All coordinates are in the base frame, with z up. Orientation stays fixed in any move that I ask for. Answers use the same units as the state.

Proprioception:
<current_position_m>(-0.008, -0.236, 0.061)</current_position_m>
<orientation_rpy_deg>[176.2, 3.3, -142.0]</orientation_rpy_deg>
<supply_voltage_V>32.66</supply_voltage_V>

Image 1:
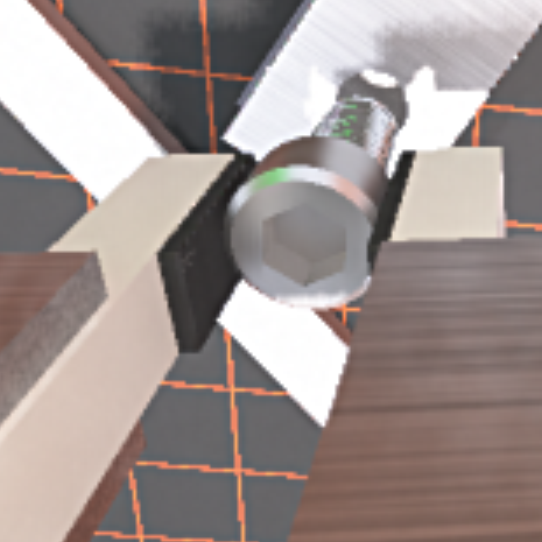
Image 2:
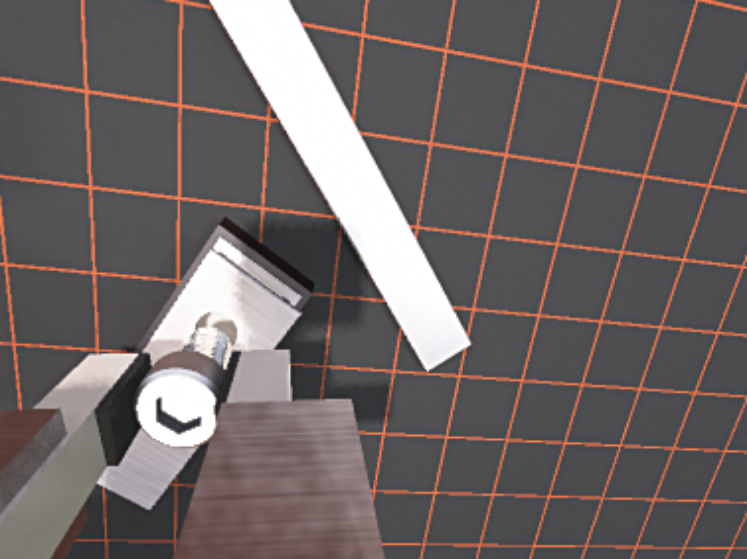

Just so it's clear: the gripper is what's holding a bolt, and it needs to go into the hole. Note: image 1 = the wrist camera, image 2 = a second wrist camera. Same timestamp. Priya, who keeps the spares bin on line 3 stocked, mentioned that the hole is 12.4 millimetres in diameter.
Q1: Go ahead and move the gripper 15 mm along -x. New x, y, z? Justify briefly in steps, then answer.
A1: Now at (-0.008, -0.236, 0.061)
Move by (-0.015, 0.000, 0.000)
x: -0.008 - 0.015 = -0.023
y: -0.236 + 0.000 = -0.236
z: 0.061 + 0.000 = 0.061
So: (-0.023, -0.236, 0.061)
